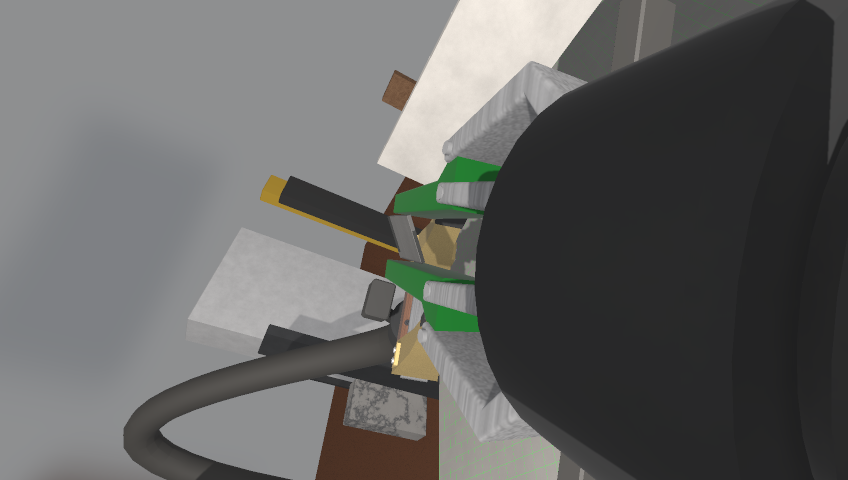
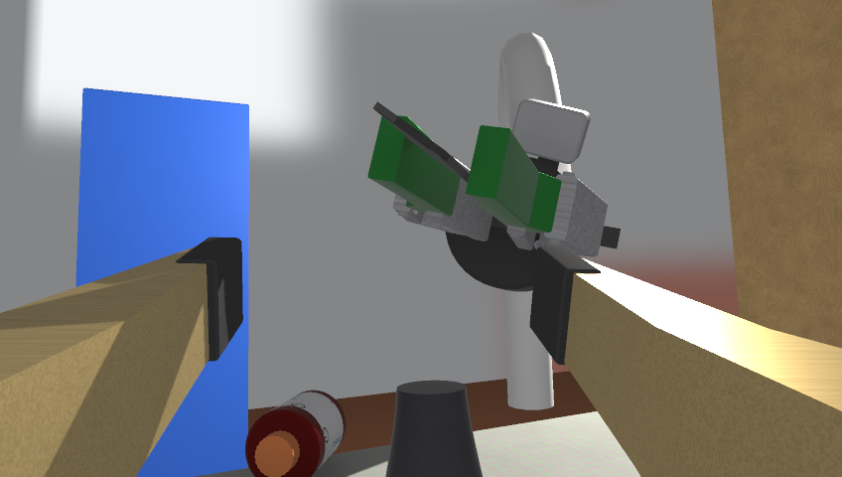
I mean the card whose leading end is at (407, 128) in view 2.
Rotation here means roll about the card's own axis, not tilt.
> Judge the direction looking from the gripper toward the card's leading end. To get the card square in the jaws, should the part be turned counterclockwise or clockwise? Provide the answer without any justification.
clockwise
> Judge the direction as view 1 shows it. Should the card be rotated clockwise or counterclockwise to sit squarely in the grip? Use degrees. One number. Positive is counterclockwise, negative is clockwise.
-26
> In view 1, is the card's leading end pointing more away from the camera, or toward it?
away
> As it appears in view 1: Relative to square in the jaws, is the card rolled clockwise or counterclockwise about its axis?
counterclockwise
